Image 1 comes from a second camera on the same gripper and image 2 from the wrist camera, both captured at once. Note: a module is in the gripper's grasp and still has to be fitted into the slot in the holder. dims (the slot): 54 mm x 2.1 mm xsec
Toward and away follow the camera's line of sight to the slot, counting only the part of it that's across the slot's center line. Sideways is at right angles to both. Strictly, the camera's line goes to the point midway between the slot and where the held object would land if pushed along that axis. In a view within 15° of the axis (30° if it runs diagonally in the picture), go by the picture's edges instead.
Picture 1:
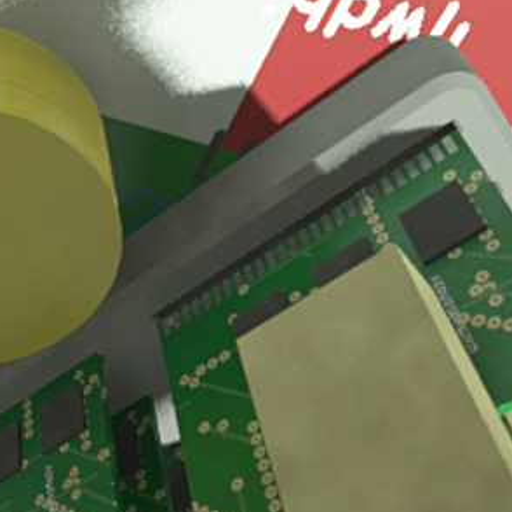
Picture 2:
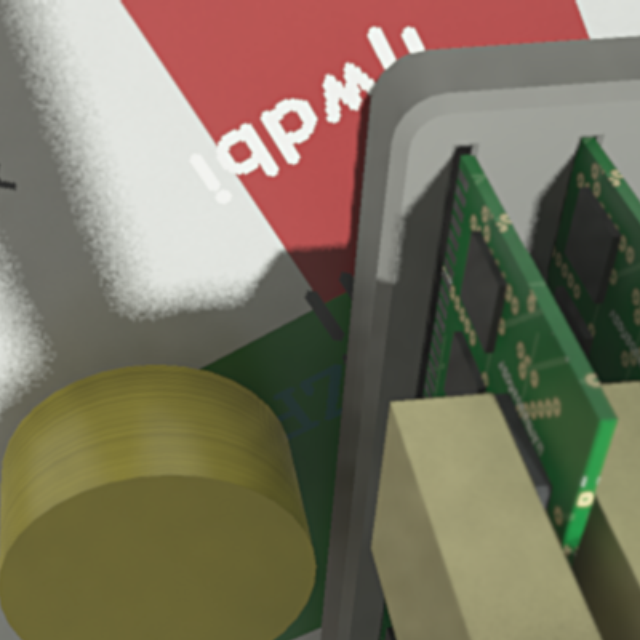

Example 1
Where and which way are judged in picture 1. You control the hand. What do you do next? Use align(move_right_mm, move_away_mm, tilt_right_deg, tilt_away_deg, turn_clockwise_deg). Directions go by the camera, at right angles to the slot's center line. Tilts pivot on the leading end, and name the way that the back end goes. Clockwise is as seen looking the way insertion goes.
align(-0.1, 0.2, 0, 0, 0)
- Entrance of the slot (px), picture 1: x=296, y=230
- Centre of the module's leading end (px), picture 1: x=298, y=234
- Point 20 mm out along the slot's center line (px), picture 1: x=331, y=319
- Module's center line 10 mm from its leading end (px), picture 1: x=315, y=277
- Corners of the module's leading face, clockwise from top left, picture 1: x=160, y=319, x=452, y=130, x=457, y=138, x=165, y=324
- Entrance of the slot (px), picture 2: x=435, y=334
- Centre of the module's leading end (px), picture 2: x=437, y=339
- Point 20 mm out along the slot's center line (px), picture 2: x=478, y=438
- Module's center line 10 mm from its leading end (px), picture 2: x=458, y=389
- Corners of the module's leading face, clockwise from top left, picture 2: x=459, y=160, x=473, y=159, x=420, y=479, x=409, y=480
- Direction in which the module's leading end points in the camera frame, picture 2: [-0.09, -0.68, 0.73]
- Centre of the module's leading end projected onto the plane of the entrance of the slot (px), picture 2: x=435, y=333
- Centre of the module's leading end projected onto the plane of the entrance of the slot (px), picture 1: x=296, y=229
